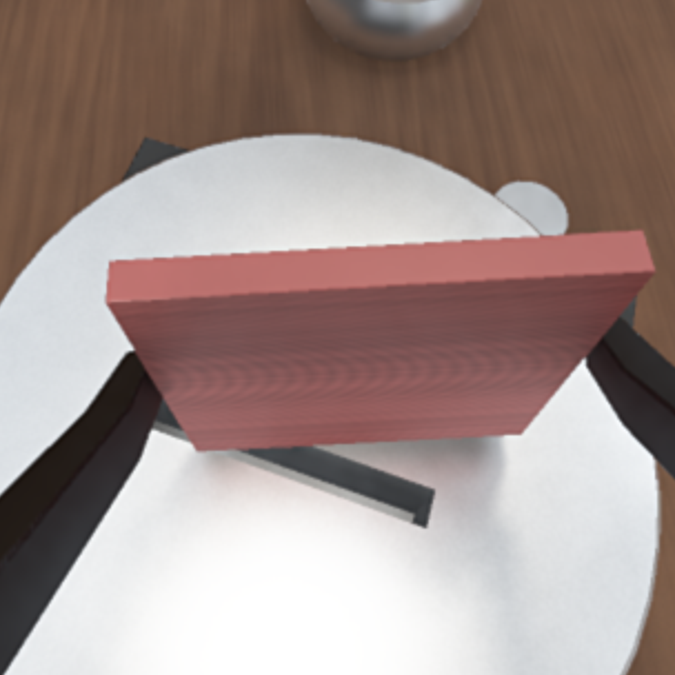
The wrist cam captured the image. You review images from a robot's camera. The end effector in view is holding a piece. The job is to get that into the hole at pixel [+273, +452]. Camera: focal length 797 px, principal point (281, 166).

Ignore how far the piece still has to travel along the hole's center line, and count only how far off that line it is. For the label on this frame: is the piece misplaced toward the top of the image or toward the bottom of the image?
Top
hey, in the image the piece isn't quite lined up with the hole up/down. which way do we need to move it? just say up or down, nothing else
down
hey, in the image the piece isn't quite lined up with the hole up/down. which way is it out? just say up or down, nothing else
up
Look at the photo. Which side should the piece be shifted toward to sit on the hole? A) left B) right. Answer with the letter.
A
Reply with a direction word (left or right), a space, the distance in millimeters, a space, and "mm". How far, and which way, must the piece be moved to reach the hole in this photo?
left 17.0 mm
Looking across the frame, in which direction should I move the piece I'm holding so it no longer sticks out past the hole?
To the left.
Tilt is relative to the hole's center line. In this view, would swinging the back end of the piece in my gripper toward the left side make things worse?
Yes
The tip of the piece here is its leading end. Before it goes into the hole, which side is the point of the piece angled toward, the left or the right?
It's angled toward the right.
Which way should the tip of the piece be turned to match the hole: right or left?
Left
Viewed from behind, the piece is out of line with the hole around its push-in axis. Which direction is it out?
Counterclockwise
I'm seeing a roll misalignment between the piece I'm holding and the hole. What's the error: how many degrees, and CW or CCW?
21° CCW
